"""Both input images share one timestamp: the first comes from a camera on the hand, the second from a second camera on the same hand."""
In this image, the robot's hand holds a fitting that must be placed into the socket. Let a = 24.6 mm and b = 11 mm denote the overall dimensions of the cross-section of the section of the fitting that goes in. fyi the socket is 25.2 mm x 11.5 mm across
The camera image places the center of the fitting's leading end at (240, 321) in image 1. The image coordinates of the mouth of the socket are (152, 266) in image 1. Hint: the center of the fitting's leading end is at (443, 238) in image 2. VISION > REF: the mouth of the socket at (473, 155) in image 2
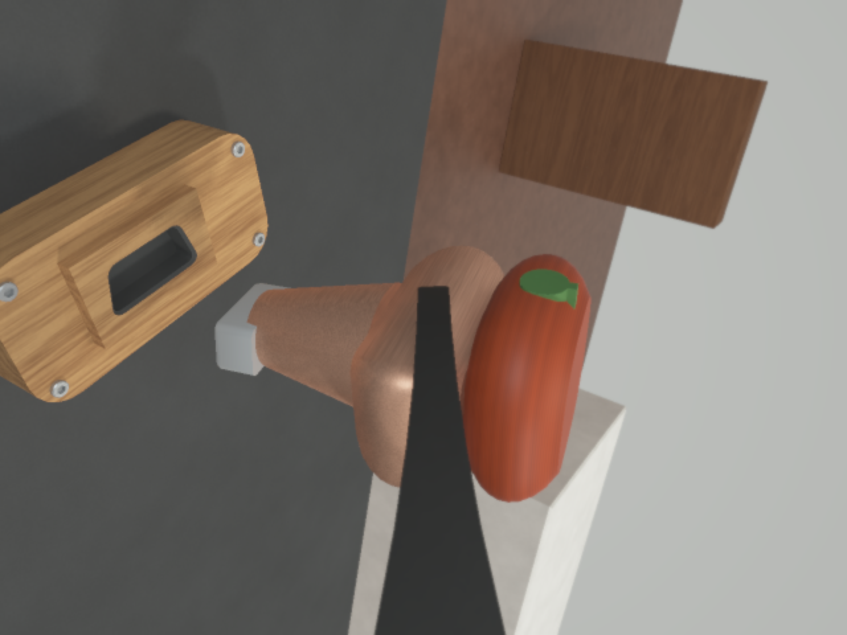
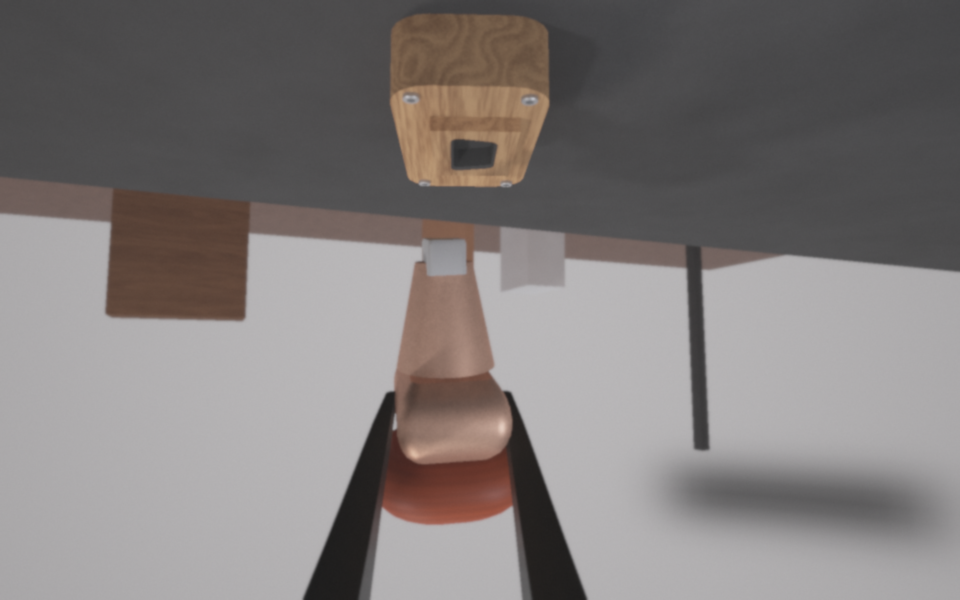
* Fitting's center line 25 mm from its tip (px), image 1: (336, 339)
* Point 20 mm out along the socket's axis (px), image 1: (212, 292)
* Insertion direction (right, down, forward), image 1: [-0.85, -0.32, 0.42]
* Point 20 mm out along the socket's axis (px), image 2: (473, 222)
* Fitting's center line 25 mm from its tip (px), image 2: (444, 323)
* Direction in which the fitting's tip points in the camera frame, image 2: [-0.01, -0.99, -0.13]
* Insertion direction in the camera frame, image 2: [0.00, -0.99, 0.11]
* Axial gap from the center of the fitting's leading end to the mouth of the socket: 24 mm
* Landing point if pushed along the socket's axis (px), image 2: (443, 158)
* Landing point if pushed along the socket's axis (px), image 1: (169, 289)
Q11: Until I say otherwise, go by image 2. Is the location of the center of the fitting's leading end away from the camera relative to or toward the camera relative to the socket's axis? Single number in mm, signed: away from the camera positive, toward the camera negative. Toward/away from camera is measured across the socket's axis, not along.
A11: 2
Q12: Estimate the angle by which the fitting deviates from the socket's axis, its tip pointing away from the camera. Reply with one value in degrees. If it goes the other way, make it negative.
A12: -14
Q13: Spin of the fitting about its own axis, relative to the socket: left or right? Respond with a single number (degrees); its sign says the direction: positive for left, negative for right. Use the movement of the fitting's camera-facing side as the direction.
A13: -6
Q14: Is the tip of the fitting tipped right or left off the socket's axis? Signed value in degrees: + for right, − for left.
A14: -1
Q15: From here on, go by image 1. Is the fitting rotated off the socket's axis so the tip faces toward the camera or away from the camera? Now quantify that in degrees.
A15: 8 degrees toward
